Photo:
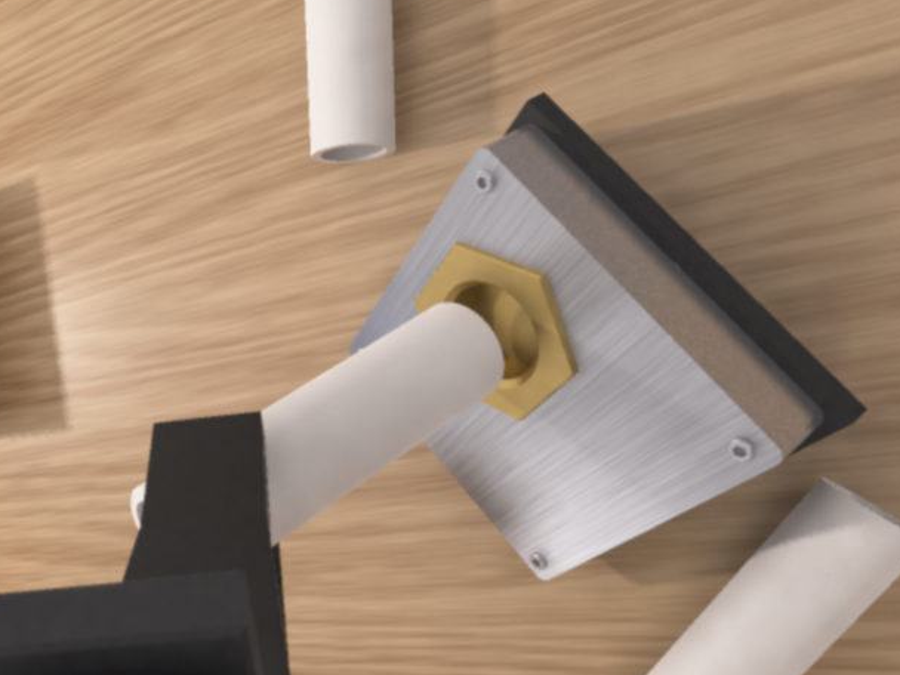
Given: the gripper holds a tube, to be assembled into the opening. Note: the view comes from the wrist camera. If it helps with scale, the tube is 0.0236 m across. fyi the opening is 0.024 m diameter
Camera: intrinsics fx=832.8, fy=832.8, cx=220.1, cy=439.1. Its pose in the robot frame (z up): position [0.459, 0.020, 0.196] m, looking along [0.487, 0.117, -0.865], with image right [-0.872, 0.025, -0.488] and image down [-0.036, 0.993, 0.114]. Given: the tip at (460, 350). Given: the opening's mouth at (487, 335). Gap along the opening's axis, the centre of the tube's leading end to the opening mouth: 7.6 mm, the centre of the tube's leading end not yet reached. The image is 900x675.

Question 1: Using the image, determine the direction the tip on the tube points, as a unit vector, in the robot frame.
[-0.46, -0.41, -0.79]

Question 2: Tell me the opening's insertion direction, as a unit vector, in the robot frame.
[-0.46, -0.41, -0.79]

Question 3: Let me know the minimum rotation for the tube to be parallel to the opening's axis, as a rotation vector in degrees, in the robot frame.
[0, 0, 0]

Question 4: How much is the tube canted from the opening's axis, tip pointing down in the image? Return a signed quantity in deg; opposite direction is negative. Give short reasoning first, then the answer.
Tip at (460, 350)
50 mm back along its center line: (297, 457)
If it were straight, that would be at (297, 457)
The difference has a component of 0.0 px down in the image
At about 4.94 px/mm, that's 0.0 / 4.94 = 0.0 mm
Its rear end leans asin(0.0 / 50) = 0° that way
Answer: 0

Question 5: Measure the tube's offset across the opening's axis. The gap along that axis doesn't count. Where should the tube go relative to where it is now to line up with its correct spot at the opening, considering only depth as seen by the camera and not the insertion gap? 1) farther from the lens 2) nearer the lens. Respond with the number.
2

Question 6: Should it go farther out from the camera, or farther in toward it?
Farther in toward the camera, 1.4 mm.

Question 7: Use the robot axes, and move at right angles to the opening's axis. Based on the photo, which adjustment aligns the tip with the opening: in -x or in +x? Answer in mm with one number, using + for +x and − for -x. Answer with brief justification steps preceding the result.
Move down in the image ≈ 0.6 mm, along [-0.54, 0.83, -0.11]
Move away from the camera ≈ -1.4 mm, along [0.70, 0.38, -0.61]
x: 0.6 × -0.54 + -1.4 × 0.7 = -1.3 mm
Answer: -1.3

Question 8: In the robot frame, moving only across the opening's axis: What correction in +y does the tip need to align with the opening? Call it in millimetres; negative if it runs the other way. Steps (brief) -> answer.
Move down in the image ≈ 0.6 mm, along [-0.54, 0.83, -0.11]
Move away from the camera ≈ -1.4 mm, along [0.70, 0.38, -0.61]
y: 0.6 × 0.83 + -1.4 × 0.38 = 0.0 mm
Answer: 0.0
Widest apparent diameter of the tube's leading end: 104 px
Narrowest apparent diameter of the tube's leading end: 70 px
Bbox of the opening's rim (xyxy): [446, 287, 532, 382]
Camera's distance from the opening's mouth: 20.2 cm
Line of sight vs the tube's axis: 49°
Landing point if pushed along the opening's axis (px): (482, 336)
